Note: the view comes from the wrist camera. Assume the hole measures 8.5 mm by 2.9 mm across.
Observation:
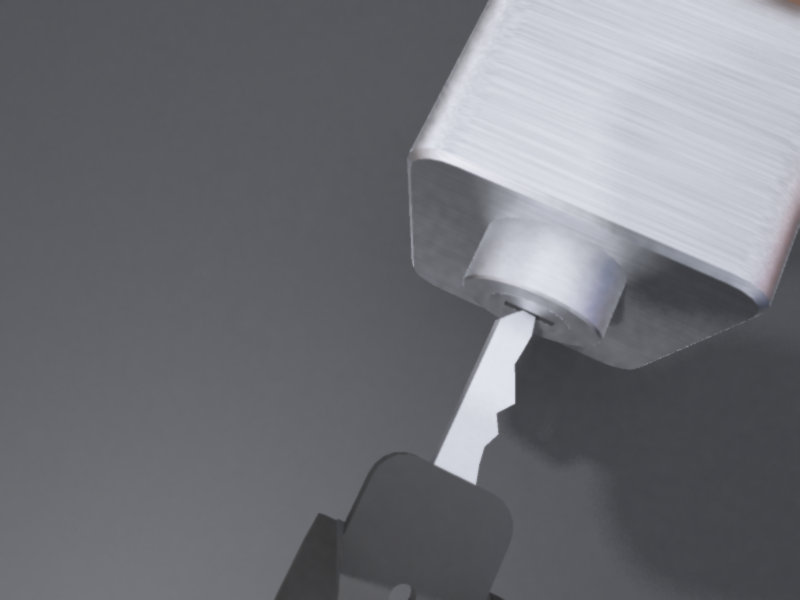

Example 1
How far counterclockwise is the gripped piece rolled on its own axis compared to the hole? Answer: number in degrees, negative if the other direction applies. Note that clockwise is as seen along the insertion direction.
-15.5
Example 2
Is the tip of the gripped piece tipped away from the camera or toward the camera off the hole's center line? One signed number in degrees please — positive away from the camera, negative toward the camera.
0.0
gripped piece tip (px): [526, 314]
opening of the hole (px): [529, 313]
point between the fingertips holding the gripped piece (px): [407, 565]
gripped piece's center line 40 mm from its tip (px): [420, 550]
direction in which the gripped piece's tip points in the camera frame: [0.44, -0.88, 0.21]
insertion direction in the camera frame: [0.44, -0.88, 0.21]
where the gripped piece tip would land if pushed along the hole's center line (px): [526, 313]
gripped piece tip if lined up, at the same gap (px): [528, 314]
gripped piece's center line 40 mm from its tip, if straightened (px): [420, 550]
